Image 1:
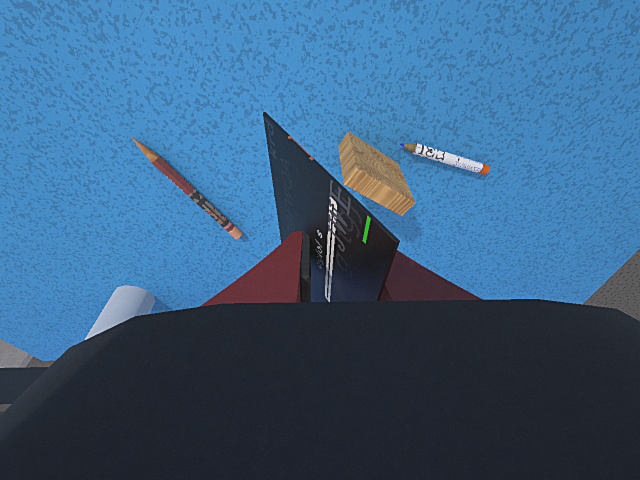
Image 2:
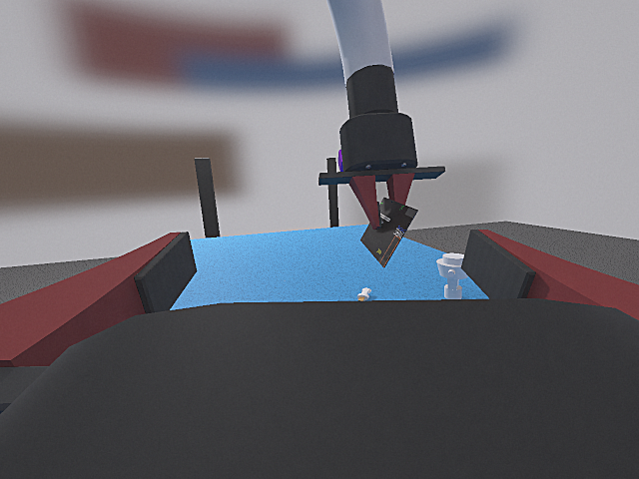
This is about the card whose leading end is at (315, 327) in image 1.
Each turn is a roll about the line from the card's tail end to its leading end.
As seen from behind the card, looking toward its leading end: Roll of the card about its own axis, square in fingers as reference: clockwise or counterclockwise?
counterclockwise
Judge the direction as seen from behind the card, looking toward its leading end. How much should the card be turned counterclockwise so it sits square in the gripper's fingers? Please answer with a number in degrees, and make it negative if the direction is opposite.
-30
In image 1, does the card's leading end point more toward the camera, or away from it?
away
